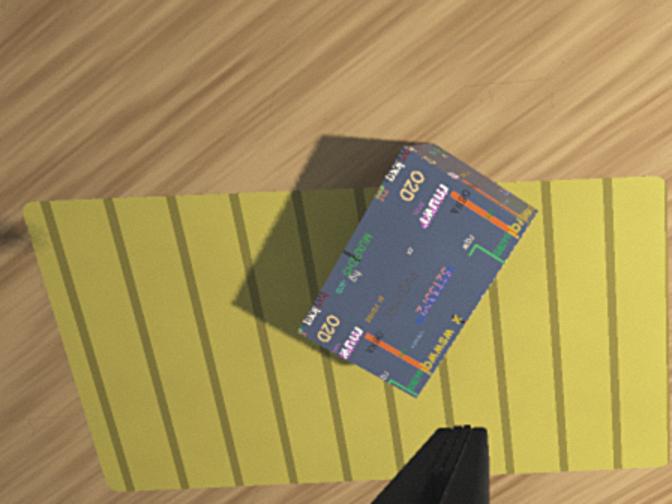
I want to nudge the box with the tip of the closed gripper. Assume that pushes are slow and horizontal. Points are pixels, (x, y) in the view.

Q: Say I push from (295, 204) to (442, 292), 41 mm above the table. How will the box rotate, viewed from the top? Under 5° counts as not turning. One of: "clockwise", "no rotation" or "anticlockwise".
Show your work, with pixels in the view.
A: In the view, it goes mostly right.
The center of mass is at (425, 267). Projected to the push's height, it's at (414, 276).
The push's line passes through the center of mass.
Pushing right, through the center of mass, slides it with almost no turn.
Answer: no rotation
